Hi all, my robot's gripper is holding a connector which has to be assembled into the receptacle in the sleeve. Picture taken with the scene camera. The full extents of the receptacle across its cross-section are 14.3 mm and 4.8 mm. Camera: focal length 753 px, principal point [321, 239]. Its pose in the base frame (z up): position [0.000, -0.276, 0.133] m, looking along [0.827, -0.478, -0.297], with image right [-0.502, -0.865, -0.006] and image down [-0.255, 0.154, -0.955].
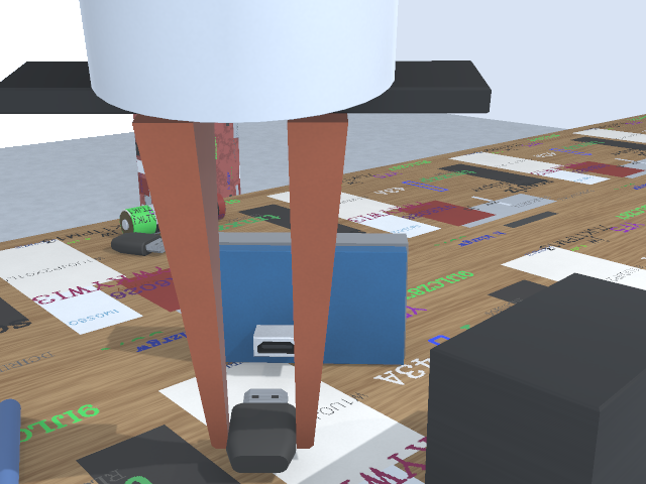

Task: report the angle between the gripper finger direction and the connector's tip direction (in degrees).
90

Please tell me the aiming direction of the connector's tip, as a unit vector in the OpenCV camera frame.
[-0.01, -0.47, 0.88]

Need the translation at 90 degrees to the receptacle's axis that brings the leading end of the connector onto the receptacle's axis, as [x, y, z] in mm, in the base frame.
[0.0, 0.0, 0.0]

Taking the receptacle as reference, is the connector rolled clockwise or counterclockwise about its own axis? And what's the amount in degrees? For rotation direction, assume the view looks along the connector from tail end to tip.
1° clockwise

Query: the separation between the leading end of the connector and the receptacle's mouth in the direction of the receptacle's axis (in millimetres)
34.2

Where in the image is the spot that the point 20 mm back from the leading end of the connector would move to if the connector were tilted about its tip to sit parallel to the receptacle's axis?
[258, 426]

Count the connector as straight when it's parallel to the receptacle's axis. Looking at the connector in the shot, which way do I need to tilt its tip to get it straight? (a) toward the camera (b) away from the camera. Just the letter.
b

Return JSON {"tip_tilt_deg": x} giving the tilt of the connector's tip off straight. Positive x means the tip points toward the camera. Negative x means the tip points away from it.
{"tip_tilt_deg": 10}

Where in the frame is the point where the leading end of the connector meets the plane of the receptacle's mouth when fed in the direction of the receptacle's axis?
[276, 347]

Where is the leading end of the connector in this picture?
[266, 393]

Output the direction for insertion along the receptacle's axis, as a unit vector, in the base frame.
[0.84, -0.54, 0.00]

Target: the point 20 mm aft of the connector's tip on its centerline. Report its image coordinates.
[262, 437]

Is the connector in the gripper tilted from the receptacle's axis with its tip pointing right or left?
left

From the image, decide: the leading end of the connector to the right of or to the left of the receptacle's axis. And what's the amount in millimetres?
0.0 mm

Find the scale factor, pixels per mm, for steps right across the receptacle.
2.7

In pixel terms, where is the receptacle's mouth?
[276, 347]

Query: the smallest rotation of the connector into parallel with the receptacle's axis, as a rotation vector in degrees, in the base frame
[6, 9, -3]
